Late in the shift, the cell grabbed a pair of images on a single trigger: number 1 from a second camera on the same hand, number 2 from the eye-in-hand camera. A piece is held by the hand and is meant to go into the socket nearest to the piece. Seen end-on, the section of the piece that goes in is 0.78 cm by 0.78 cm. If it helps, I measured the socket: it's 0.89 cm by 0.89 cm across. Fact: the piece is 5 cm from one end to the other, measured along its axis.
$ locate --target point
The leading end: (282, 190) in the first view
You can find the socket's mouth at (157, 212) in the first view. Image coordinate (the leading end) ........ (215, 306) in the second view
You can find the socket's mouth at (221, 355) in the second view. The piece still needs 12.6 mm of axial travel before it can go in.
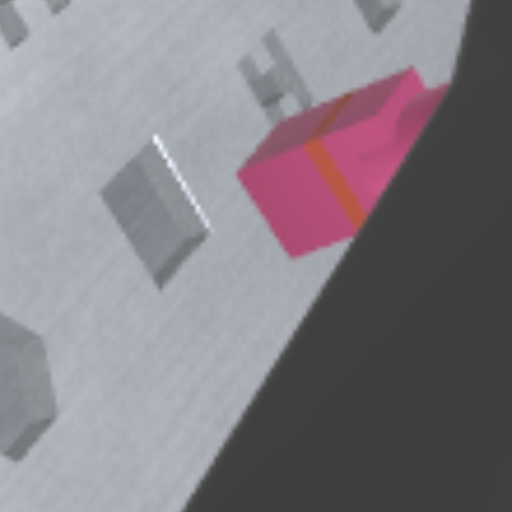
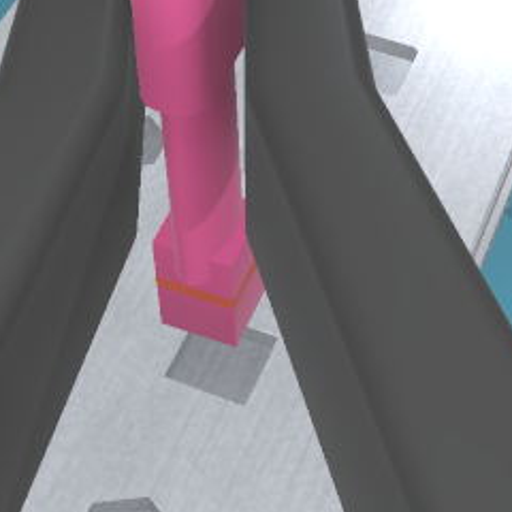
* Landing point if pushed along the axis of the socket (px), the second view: (217, 378)
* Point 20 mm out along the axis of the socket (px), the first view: (374, 136)
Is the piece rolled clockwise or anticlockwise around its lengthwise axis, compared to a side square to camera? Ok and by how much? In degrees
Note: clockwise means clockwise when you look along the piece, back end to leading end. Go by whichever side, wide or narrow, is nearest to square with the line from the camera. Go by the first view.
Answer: Anticlockwise, 19°
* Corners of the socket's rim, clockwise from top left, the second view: (200, 309), (277, 336), (244, 404), (164, 375)
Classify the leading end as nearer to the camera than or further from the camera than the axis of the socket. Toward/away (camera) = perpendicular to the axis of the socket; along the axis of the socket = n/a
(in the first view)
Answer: Nearer
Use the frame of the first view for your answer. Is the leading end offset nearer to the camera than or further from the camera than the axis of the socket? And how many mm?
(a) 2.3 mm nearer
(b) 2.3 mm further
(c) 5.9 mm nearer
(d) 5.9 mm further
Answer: a
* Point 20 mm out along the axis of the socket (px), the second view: (218, 236)
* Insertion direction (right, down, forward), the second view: [0.00, 0.70, 0.71]
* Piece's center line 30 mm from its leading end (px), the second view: (198, 89)
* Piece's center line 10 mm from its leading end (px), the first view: (393, 146)
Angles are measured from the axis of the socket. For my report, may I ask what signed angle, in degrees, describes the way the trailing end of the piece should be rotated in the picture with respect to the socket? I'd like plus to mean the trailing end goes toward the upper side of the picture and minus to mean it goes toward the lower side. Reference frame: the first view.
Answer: -2°
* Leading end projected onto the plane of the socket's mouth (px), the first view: (146, 237)
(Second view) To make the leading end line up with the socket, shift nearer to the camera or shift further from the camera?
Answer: Further
